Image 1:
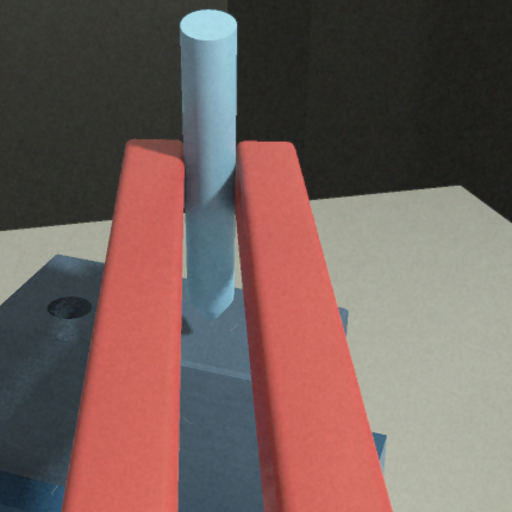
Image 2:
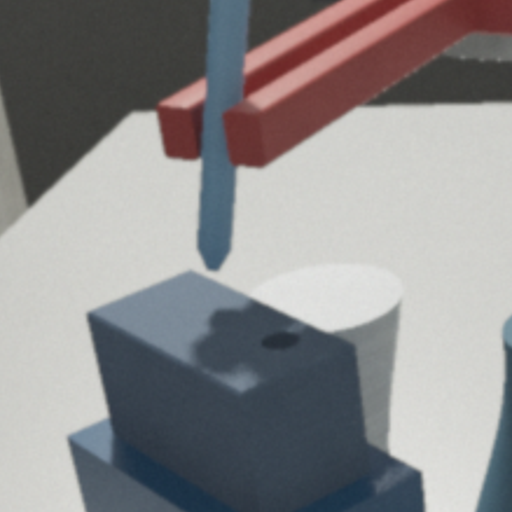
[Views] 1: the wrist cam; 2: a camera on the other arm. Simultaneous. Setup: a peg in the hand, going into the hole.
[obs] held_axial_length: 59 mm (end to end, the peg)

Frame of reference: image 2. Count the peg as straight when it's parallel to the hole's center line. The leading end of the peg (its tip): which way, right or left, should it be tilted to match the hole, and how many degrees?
Right, 13°
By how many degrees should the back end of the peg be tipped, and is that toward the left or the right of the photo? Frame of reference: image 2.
13°, toward the left.
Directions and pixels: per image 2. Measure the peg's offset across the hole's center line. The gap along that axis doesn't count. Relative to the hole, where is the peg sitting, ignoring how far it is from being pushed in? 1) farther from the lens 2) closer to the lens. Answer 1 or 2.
1
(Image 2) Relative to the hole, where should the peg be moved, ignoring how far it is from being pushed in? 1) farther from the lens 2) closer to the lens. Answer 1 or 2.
2
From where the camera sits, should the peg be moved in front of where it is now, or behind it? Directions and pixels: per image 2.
in front
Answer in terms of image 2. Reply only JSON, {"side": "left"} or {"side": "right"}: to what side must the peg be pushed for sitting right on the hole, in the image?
{"side": "right"}
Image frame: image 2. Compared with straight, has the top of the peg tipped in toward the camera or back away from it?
It has tipped 14 degrees back away from the camera.
